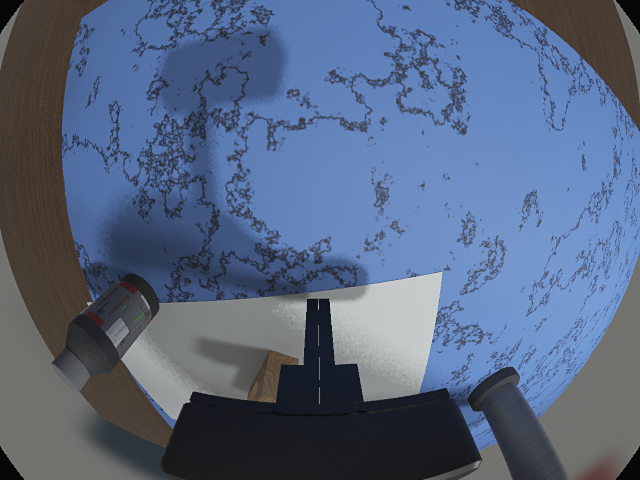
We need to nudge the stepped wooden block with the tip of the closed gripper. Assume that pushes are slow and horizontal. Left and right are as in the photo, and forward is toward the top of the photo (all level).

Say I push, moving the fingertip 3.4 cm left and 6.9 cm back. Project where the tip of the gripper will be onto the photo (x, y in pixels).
(280, 365)

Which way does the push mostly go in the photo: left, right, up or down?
down

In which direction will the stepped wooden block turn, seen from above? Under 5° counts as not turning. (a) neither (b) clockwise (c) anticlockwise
a
